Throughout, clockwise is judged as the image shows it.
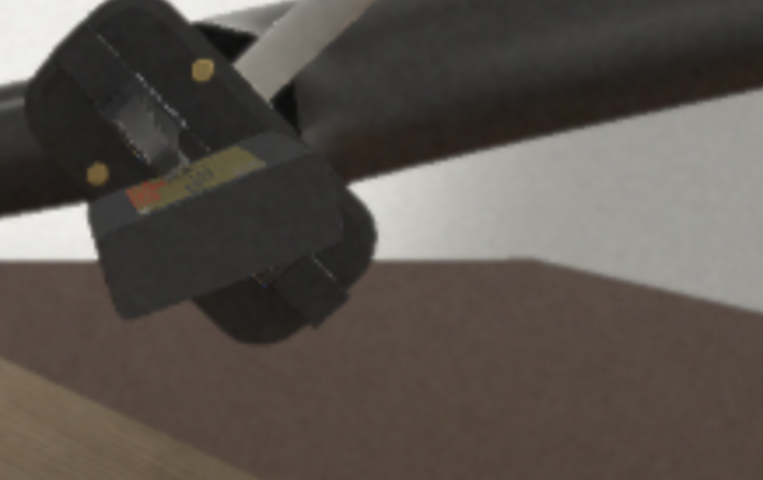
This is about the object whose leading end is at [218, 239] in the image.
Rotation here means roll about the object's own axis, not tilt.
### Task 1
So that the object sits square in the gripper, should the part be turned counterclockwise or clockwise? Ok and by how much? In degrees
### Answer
25.4 degrees counterclockwise
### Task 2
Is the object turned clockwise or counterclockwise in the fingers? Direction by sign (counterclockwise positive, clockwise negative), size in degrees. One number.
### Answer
-25.4
